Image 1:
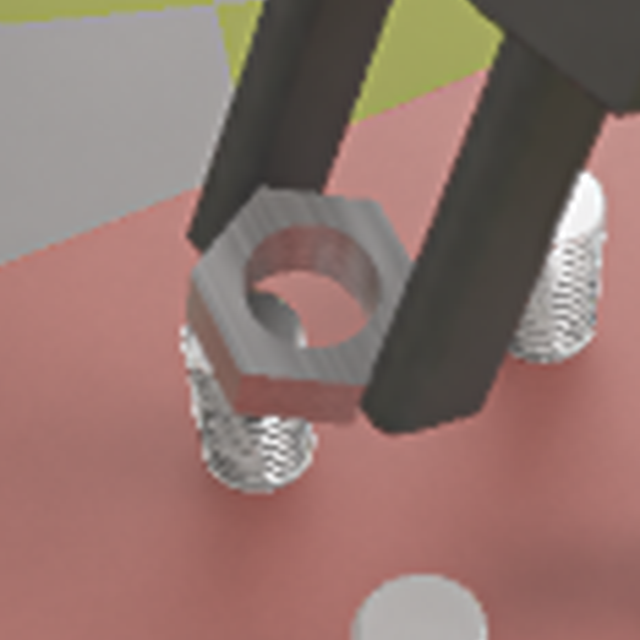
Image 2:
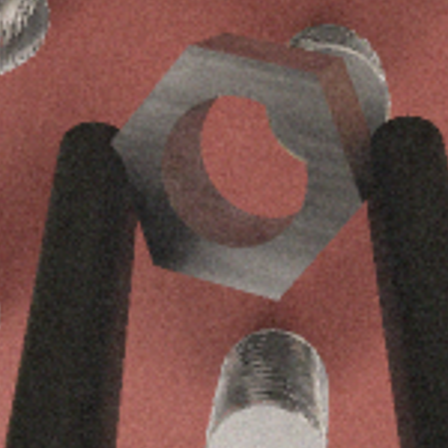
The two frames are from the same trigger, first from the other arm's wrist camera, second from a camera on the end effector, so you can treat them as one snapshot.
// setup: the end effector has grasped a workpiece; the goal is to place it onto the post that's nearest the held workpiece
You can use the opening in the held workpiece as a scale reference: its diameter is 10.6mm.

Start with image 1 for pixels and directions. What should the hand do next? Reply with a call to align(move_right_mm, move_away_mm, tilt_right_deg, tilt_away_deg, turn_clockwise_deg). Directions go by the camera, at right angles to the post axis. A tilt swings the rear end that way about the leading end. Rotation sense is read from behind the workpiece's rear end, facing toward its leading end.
align(-4.6, 2.6, -8, 11, 0)
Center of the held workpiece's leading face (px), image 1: (300, 330)
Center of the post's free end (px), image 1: (243, 332)
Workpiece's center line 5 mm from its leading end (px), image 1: (307, 304)
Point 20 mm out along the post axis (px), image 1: (222, 180)
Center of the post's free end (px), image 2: (327, 106)
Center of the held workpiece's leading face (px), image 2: (267, 147)
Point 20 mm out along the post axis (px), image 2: (327, 156)
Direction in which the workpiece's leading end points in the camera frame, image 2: [0.32, -0.04, 0.95]
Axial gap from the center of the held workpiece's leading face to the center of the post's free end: 3.0 mm
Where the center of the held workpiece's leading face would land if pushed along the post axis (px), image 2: (268, 140)
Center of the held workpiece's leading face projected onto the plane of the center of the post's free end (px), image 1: (302, 351)
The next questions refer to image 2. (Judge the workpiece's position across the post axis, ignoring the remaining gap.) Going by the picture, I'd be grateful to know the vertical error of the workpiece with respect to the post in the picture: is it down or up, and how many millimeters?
Down, 2.7 mm
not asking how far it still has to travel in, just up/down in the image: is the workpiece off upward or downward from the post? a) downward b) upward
a
